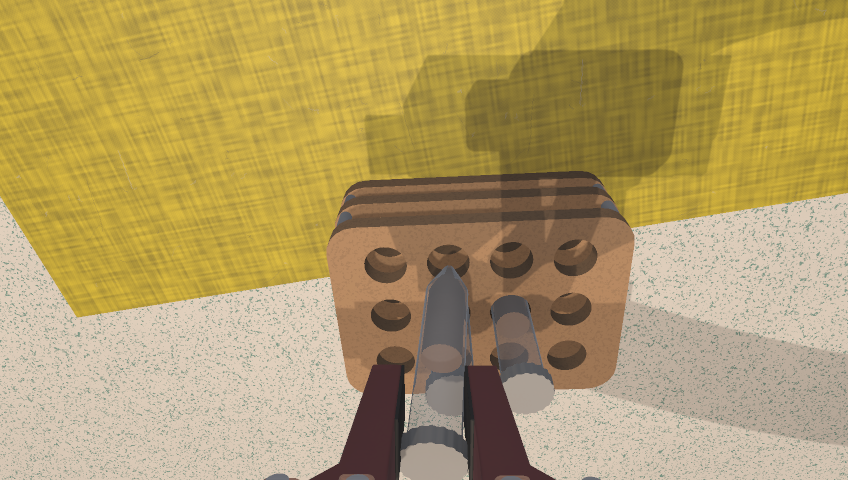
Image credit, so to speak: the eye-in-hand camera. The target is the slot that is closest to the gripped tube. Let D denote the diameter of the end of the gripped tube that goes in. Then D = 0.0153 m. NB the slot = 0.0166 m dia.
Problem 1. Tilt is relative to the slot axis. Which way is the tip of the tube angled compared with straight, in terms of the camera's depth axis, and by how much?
Toward the camera, 5°
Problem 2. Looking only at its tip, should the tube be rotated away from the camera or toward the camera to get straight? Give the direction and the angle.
Away from the camera, 5°
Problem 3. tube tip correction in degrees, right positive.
-4
